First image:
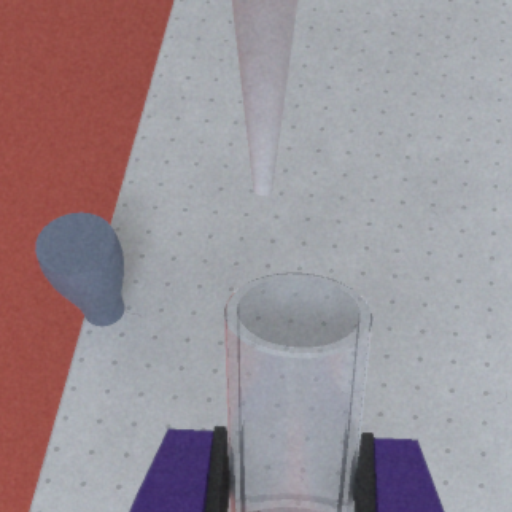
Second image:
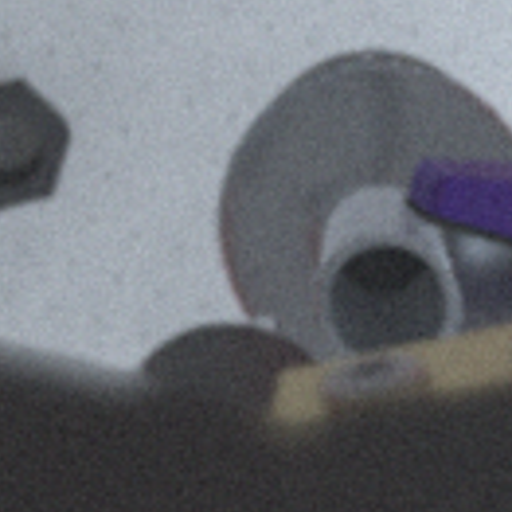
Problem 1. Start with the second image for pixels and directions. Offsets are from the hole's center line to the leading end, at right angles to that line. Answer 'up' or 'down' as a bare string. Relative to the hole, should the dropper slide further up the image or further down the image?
up

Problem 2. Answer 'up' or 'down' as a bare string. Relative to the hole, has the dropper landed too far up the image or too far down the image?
down

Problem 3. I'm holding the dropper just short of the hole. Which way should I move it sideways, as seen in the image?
Right.

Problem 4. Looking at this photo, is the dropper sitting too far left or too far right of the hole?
It's sitting too far left.

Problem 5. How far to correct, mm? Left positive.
-15.0 mm
